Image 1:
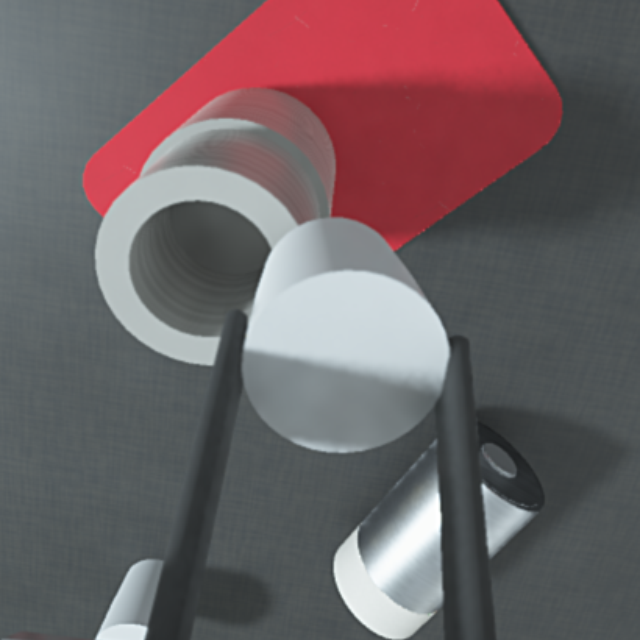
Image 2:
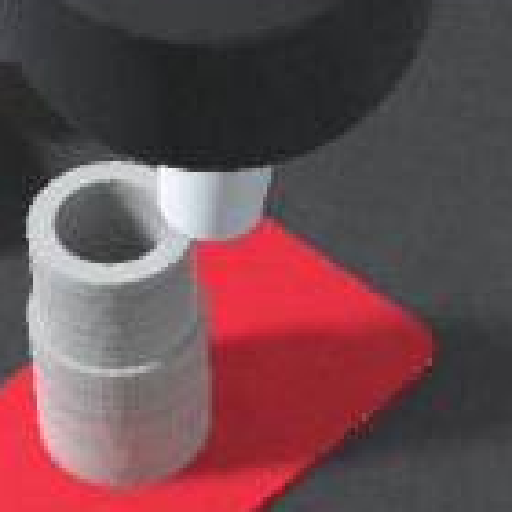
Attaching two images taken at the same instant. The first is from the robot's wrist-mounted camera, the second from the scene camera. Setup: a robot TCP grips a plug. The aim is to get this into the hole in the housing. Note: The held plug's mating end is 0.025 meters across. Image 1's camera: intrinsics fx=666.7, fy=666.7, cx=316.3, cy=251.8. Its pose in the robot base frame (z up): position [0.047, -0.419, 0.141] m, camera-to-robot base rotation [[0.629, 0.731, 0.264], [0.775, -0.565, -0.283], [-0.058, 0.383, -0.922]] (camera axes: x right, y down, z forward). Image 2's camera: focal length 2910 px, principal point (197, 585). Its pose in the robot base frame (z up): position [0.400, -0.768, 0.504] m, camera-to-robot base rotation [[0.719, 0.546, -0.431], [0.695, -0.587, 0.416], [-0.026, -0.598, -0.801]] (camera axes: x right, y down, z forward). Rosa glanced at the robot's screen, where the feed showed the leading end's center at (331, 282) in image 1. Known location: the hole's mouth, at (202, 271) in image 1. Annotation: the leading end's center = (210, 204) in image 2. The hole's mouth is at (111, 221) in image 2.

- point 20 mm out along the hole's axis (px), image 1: (172, 329)
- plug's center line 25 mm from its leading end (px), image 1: (344, 358)
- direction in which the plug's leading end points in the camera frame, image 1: [-0.05, -0.36, 0.93]
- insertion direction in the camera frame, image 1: [0.06, -0.38, 0.92]
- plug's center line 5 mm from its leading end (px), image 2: (212, 188)
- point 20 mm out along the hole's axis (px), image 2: (106, 156)
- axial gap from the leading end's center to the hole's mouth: 2.3 mm
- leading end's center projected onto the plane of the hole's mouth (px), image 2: (210, 212)
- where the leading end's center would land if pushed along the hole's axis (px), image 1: (332, 276)
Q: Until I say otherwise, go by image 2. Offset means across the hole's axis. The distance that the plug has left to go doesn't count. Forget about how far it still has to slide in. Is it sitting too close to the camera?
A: No
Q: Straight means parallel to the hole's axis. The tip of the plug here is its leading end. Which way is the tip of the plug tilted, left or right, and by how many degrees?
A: Left, 6 degrees
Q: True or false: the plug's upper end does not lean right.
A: false
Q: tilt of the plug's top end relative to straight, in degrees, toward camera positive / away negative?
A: -2°
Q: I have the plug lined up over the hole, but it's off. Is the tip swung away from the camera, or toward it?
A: Toward the camera.
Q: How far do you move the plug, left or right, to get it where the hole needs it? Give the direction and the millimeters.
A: 22.0 mm left
